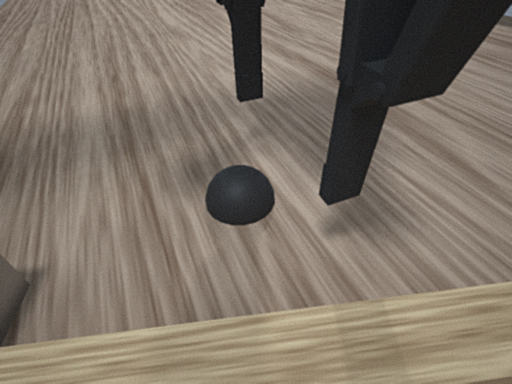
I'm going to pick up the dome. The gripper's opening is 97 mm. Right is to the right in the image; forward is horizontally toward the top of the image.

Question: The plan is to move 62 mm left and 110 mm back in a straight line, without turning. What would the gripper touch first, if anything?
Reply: Nothing
